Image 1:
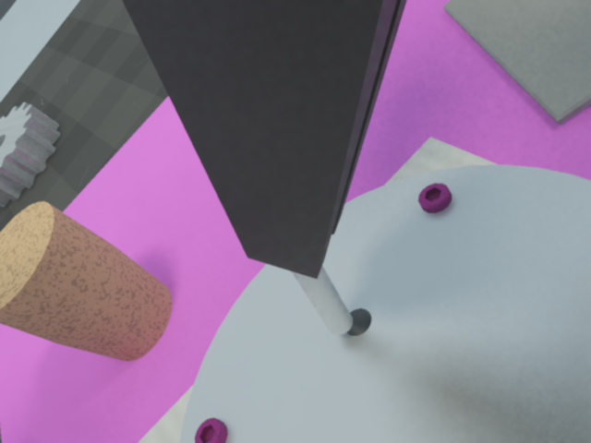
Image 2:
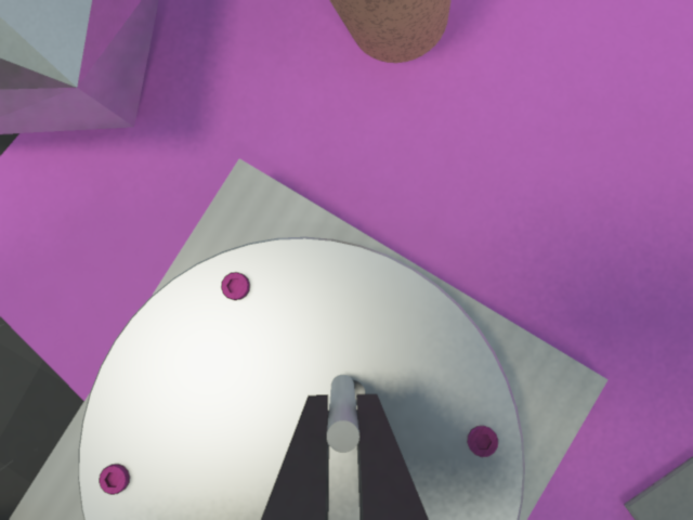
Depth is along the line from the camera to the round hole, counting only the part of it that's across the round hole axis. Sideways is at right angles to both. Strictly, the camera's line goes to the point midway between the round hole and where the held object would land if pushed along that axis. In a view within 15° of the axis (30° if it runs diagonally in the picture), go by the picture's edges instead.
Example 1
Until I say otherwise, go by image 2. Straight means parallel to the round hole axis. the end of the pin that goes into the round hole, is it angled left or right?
left
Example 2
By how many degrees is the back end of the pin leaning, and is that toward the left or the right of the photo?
4.2°, toward the right.
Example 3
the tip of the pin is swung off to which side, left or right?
left
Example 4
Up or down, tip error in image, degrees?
Up 6.9°
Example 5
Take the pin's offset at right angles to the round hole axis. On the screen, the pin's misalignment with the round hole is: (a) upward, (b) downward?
(a) upward
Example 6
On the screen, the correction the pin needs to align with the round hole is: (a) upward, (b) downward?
(b) downward
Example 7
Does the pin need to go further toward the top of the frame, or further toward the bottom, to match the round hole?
Further toward the bottom
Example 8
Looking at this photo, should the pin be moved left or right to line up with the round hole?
It should be moved right.
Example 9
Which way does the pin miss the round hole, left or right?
left
